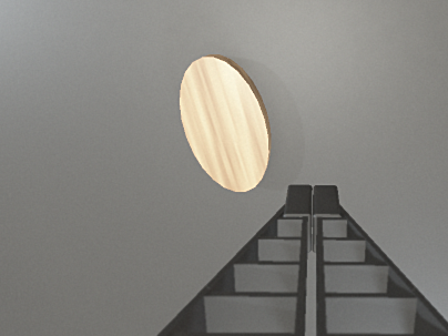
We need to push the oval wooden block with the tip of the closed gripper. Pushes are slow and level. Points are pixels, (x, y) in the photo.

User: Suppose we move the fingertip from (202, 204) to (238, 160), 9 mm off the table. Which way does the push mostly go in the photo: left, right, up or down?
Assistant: up

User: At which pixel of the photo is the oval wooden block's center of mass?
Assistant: (227, 124)

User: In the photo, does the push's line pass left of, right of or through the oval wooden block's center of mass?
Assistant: Right of it

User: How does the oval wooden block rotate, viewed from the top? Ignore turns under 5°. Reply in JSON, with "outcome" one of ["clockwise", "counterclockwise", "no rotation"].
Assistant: {"outcome": "counterclockwise"}
